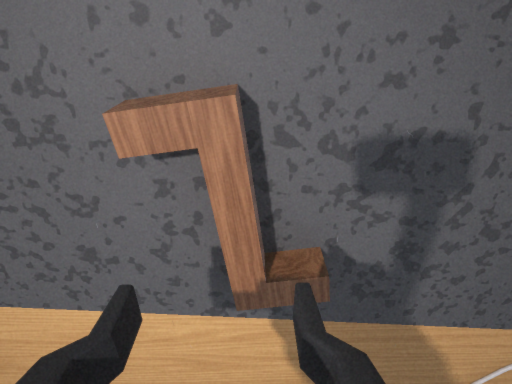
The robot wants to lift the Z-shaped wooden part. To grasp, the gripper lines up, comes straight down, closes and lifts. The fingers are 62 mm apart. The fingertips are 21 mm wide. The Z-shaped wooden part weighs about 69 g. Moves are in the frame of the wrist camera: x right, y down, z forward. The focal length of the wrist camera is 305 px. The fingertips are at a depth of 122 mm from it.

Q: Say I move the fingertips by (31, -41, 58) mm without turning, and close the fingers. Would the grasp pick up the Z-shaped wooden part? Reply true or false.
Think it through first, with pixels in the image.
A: Open fingertips: (229, 198) and (334, 197)
Their height above the table: 3 mm
Way in: a finger hits the Z-shaped wooden part at (214, 206).
Answer: false
